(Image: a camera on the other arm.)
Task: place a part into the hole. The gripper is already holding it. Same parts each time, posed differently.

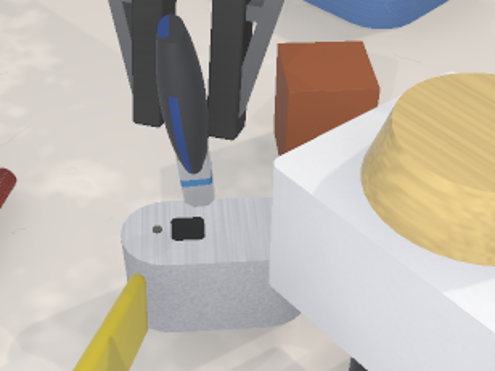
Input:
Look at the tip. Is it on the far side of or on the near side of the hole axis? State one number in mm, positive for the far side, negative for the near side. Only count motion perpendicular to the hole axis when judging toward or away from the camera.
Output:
+1.6

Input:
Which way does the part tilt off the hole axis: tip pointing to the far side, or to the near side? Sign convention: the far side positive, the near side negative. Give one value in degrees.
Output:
+8

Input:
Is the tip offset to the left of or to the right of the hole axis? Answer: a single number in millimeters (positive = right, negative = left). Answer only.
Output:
+2.9

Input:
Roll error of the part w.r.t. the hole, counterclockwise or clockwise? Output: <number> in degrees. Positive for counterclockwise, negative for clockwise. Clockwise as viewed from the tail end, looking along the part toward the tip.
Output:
-1

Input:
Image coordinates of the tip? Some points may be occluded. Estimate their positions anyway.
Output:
(200, 200)

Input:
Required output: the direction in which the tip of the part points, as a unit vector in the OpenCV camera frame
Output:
[0.03, 0.56, 0.83]

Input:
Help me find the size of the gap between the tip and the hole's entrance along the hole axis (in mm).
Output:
6.3 mm

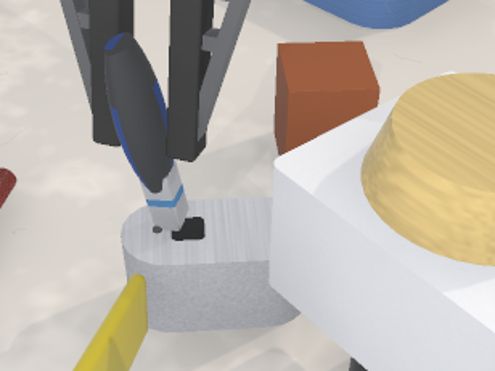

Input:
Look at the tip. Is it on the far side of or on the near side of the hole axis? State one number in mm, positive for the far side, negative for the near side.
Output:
+0.8

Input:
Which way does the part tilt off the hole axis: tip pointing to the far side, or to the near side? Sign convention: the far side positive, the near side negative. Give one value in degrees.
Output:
-2

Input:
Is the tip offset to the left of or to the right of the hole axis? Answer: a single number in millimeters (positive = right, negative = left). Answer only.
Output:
-2.7

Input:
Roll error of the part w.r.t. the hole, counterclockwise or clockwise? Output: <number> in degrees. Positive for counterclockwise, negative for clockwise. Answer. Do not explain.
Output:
-21

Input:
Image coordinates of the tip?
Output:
(174, 225)

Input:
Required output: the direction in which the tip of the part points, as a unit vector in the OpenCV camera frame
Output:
[0.13, 0.68, 0.72]

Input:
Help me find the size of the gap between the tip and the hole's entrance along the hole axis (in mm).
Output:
0.5 mm

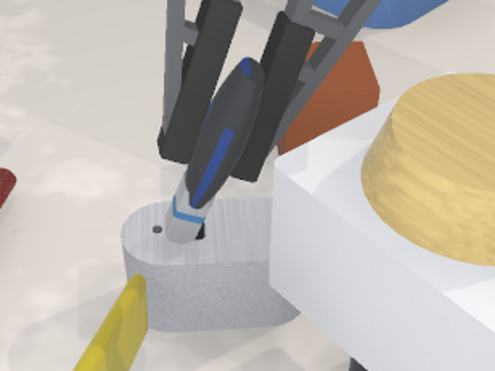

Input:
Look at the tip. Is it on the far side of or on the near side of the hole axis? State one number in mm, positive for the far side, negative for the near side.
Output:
-3.1

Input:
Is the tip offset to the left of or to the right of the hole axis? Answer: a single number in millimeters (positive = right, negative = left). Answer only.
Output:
-2.6

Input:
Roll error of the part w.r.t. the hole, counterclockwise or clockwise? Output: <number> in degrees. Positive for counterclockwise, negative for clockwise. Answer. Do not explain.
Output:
0

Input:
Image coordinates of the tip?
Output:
(175, 236)

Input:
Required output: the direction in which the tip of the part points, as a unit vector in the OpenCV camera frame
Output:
[-0.40, 0.63, 0.66]

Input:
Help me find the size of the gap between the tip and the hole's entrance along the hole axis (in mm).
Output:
0.8 mm

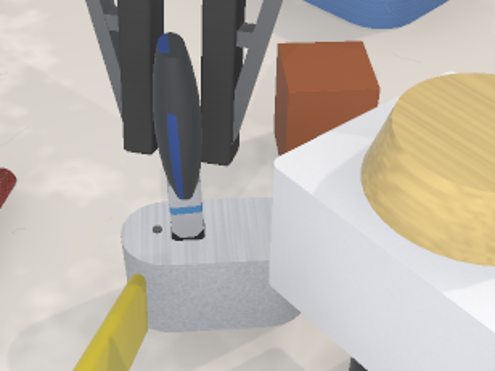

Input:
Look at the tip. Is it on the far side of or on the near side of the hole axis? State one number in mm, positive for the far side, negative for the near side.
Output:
-5.8

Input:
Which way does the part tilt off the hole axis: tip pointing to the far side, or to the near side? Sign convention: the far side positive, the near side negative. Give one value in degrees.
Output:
+2

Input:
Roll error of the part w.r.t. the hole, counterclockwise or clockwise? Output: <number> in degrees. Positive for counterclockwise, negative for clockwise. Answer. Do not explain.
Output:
+3

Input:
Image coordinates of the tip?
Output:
(187, 231)

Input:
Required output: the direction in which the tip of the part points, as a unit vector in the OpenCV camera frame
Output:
[-0.03, 0.65, 0.76]

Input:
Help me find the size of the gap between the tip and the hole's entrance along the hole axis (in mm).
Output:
4.6 mm

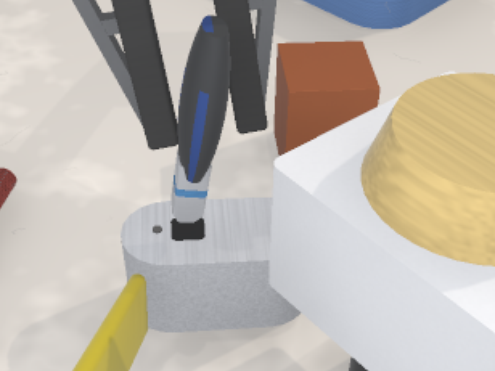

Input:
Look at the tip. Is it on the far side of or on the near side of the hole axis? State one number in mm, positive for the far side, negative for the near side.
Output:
-2.2

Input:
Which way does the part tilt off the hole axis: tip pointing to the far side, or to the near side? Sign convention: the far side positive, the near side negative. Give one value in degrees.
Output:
-1

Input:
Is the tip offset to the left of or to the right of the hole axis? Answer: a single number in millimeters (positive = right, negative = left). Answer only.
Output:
-0.3

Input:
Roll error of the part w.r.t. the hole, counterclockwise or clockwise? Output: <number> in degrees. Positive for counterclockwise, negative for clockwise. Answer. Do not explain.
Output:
+2

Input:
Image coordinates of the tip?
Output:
(185, 216)

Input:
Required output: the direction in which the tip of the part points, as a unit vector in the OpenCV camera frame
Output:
[-0.20, 0.69, 0.70]

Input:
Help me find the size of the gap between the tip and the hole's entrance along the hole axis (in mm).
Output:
5.3 mm

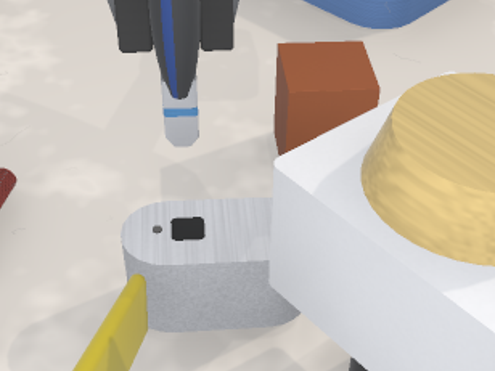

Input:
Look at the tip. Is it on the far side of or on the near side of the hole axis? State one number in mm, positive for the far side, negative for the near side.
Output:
0.0

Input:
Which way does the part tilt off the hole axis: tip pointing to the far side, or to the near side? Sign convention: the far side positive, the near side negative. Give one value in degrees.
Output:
0

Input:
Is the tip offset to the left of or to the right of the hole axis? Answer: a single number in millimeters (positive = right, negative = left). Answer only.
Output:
0.0

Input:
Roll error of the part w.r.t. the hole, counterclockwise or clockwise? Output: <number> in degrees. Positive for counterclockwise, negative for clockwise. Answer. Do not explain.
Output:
0

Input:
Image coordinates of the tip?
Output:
(182, 141)

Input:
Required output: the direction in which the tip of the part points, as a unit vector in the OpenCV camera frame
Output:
[-0.04, 0.67, 0.74]

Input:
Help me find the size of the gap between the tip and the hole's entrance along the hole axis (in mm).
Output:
22.2 mm

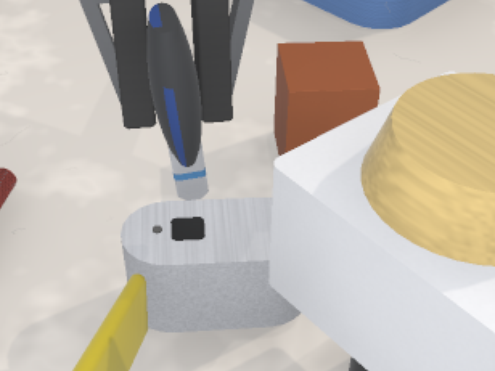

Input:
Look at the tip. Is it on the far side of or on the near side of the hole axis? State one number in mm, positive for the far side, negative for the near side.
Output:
+0.2

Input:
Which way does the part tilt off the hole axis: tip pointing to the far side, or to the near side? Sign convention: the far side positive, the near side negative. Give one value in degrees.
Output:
+8

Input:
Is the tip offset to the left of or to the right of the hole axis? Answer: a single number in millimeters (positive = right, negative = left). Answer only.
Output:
+1.4

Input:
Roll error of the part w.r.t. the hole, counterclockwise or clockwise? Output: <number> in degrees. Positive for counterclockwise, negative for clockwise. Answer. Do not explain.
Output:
+5

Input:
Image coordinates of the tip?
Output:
(193, 193)

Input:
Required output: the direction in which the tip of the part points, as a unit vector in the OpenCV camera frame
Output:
[0.02, 0.55, 0.83]

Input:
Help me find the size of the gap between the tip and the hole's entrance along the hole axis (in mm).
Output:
9.3 mm

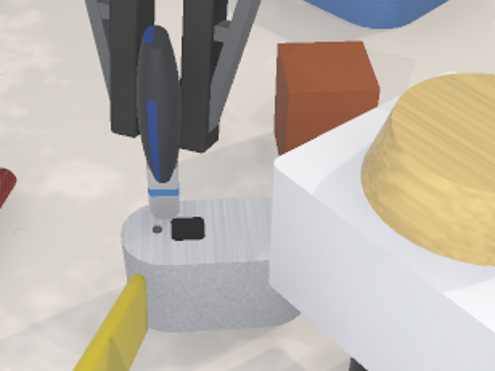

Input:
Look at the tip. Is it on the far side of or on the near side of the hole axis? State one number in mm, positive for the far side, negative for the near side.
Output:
+5.0

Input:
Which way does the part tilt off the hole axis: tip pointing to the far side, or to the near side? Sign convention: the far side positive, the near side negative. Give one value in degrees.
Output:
+2

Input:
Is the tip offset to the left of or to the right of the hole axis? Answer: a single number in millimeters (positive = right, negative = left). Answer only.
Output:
-4.5

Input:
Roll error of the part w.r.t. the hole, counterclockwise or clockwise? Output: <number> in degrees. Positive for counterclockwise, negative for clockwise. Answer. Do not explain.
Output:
0

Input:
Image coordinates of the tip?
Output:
(165, 213)

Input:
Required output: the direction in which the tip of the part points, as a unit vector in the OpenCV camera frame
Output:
[-0.07, 0.65, 0.76]

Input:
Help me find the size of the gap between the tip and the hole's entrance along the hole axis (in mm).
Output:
0.2 mm
